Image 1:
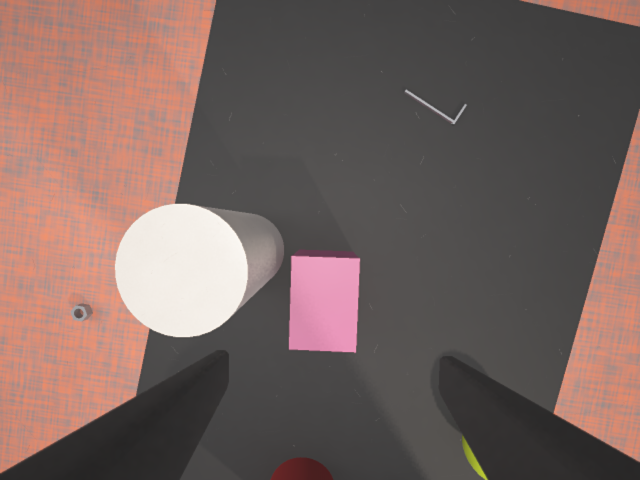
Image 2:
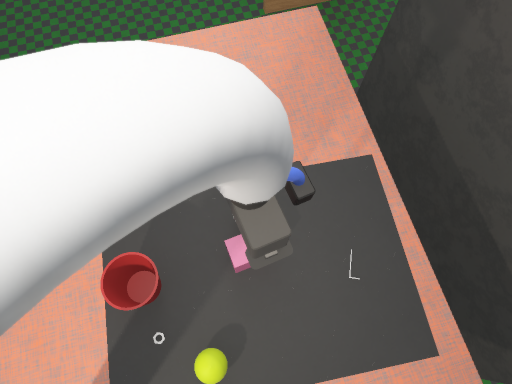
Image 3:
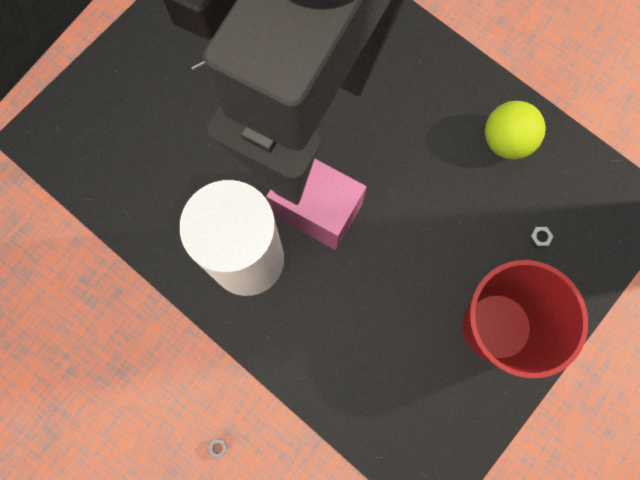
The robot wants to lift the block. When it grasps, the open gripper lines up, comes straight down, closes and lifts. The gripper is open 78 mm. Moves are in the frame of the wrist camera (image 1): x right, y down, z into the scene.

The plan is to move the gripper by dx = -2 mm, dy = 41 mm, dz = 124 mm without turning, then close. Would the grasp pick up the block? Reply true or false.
false

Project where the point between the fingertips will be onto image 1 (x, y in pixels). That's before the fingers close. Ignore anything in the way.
(324, 355)

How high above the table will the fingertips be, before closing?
24 mm

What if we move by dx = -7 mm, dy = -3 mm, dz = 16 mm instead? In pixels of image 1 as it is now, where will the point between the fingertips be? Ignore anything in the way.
(315, 347)

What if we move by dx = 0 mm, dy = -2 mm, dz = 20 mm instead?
(331, 346)

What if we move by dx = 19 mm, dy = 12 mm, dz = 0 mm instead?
(384, 404)

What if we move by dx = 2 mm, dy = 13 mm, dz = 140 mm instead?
(328, 314)

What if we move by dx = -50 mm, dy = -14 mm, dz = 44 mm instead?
(232, 307)

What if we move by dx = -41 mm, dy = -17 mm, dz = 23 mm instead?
(239, 310)

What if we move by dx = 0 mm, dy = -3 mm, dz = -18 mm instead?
(335, 385)

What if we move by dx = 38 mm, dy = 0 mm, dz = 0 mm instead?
(434, 371)
